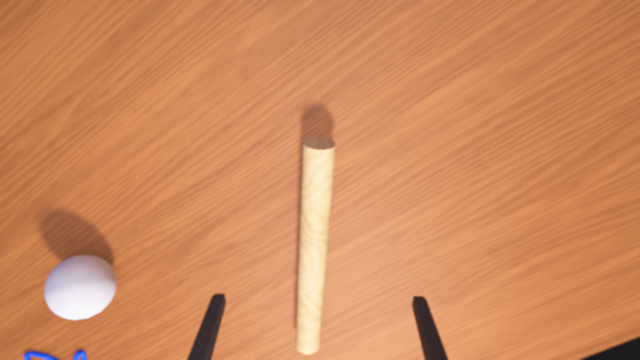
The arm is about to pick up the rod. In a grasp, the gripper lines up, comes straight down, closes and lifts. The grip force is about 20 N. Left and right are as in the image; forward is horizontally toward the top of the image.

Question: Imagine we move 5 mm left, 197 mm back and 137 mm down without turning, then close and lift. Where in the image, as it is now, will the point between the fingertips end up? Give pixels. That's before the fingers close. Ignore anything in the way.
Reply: (314, 349)

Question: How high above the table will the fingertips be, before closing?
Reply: 8 mm

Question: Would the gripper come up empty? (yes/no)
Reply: yes
